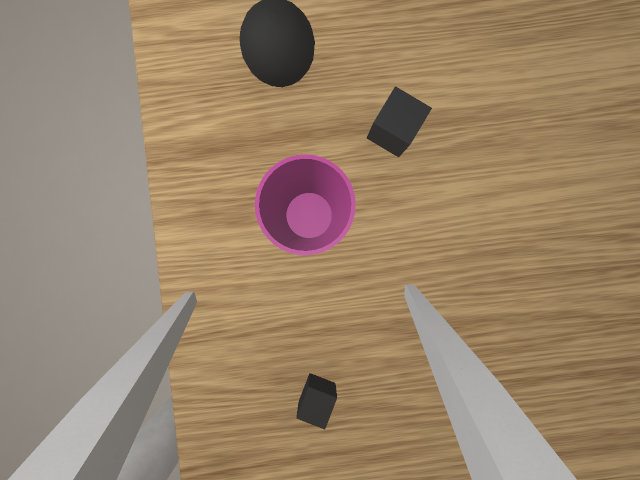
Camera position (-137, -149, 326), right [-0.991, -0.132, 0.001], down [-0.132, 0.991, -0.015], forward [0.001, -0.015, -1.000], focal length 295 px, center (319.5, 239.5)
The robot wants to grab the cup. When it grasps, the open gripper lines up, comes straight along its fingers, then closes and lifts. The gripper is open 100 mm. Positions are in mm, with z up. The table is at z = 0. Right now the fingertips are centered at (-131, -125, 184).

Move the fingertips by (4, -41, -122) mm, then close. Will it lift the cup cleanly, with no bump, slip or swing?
Yes.

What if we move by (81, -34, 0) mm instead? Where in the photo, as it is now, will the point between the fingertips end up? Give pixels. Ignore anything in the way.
(142, 200)

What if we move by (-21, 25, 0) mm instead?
(337, 350)
